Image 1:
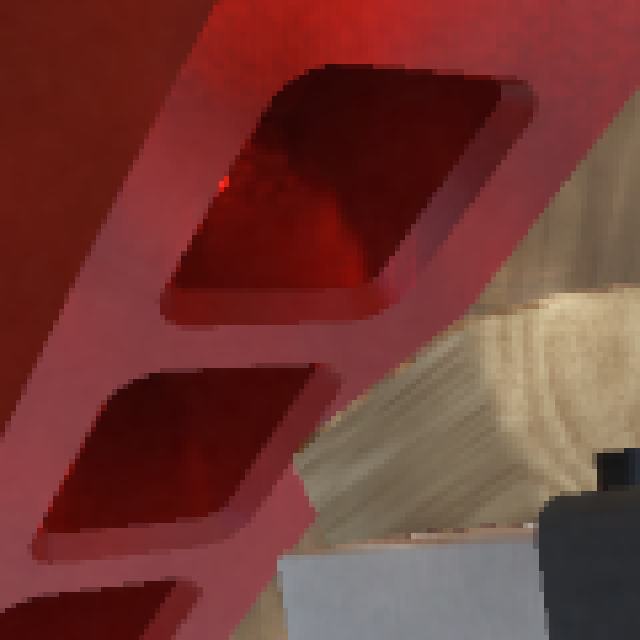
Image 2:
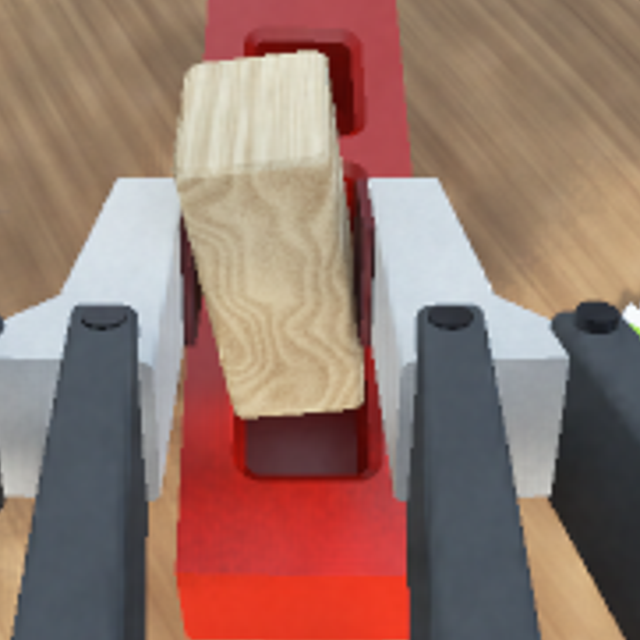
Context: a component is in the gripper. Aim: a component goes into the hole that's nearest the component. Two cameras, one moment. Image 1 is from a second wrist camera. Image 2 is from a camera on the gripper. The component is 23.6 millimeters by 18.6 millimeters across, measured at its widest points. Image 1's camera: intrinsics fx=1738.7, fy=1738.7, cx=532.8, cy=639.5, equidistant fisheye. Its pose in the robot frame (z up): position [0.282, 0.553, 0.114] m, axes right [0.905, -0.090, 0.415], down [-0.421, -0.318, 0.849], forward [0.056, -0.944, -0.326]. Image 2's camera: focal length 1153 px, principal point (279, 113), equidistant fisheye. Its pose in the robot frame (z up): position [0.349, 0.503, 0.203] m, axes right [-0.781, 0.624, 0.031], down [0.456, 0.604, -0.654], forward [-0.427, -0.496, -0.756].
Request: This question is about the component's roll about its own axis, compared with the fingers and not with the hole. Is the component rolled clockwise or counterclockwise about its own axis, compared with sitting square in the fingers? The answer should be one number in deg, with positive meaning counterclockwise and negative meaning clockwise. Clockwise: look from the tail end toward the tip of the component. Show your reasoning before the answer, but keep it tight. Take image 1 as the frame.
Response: Across its tip, its midline runs from (370, 387) to (542, 345)
Square in the fingers, that would run from (369, 388) to (542, 344)
So it's rolled about 1° clockwise
=> -1
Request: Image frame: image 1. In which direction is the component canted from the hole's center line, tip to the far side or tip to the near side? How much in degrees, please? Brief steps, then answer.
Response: If it were straight, the component would be seen about 62° from end-on
It's seen about 78° from end-on
Its tail end leans 78 - 62 = 16° to the far side, so its tip points to the near side
=> near side, 16 deg
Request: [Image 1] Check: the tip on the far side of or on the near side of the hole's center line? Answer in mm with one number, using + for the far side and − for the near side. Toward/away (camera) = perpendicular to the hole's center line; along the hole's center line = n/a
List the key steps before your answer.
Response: Image 1: tip at (460, 365), hole at (345, 205)
Image 2: tip at (299, 354), hole at (307, 399)
Let g be the gap along the axis, d the offset away from image 1's camera, and s the offset to the right in image 1
s ≈ 2.2 mm
In image 1 it looks 13.9 mm out along the axis: 0.82 g + 0.57 d - 0.01 s = 13.9
In image 2 it looks -2.0 mm across the axis (right is positive): -0.77 d - 0.64 s = -2.0
Solving: g = 16.4 mm, d = 0.8 mm
=> 0.8
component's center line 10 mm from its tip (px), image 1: (517, 491)
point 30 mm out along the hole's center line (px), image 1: (508, 532)
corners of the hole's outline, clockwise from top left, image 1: (305, 81), (525, 99), (379, 306), (173, 312)
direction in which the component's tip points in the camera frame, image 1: [-0.41, -0.91, 0.04]
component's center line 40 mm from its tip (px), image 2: (257, 136)
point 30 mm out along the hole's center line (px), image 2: (319, 300)
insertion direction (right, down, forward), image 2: [-0.03, 0.65, 0.76]
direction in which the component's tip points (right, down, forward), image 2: [0.14, 0.81, 0.58]
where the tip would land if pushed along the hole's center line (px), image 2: (294, 404)
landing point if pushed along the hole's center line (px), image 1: (374, 196)
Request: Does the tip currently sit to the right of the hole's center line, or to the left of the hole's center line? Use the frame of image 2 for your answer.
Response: left
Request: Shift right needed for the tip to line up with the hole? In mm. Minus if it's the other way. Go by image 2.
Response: 2.0
